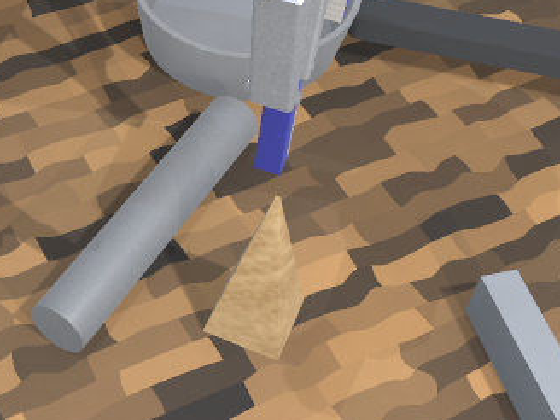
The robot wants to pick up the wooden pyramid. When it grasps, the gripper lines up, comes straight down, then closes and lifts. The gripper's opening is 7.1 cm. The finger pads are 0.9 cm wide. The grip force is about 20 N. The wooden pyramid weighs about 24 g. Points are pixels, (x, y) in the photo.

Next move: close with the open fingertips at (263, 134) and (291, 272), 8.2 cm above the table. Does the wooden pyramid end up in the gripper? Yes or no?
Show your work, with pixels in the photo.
Way in: clear.
The fingers overlap it by 0.4 cm from their tips.
Width at the pads: 0.3 cm
Once gripped, the pads press on it about 15° from head-on.
Weight: about 24 g
Center of mass: (259, 287), 0.0 cm horizontally from the middle of where it's gripped
The pads can hold that.
Answer: Yes
